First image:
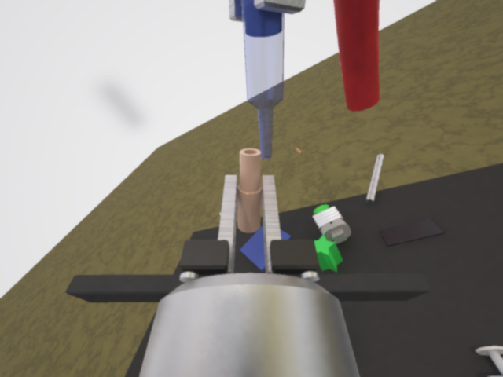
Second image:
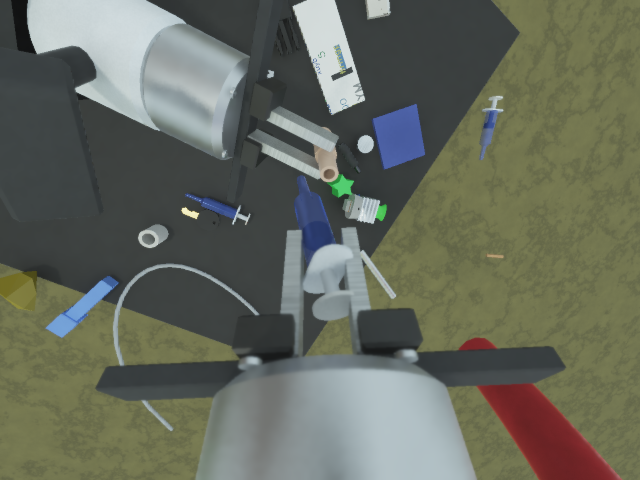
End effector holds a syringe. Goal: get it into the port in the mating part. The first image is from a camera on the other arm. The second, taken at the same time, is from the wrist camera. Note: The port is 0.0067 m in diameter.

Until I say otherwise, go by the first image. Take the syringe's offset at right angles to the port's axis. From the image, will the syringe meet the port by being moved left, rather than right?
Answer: Yes
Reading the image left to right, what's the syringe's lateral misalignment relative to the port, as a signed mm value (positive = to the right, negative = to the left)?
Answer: +7.2 mm
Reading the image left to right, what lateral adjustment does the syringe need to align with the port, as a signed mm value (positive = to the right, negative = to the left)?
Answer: -7.2 mm
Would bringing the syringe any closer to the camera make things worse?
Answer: Yes
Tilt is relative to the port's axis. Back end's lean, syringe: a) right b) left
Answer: b
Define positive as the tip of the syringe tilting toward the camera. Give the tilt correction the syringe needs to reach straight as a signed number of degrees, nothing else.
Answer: -6
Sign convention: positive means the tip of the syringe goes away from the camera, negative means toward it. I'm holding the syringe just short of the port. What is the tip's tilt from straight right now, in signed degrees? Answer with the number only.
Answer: -6
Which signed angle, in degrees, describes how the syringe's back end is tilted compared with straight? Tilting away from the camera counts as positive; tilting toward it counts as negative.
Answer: +6°
